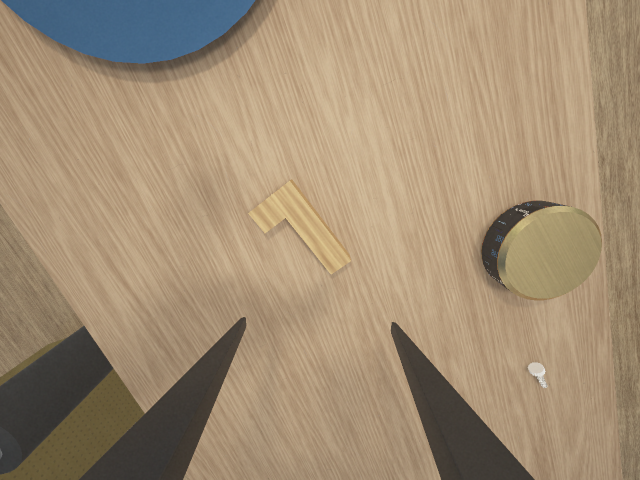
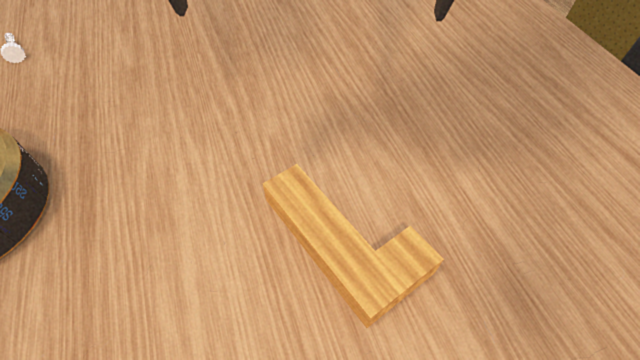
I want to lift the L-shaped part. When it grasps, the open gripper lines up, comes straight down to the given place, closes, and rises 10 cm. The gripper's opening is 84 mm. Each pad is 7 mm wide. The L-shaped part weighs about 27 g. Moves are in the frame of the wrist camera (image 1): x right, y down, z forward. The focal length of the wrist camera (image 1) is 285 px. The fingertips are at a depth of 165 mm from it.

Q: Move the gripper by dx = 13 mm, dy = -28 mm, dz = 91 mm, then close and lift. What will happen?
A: The fingers miss it, and close on air.

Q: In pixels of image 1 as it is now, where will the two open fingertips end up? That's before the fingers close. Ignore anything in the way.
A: (286, 261) and (380, 264)

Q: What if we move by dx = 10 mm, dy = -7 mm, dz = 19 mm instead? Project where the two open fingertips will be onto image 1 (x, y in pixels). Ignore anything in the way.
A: (268, 302) and (398, 306)

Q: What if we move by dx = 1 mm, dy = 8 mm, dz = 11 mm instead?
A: (252, 329) and (388, 333)

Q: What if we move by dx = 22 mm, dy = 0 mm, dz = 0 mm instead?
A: (283, 321) and (428, 326)

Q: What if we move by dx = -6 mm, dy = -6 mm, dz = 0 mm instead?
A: (235, 311) and (380, 316)
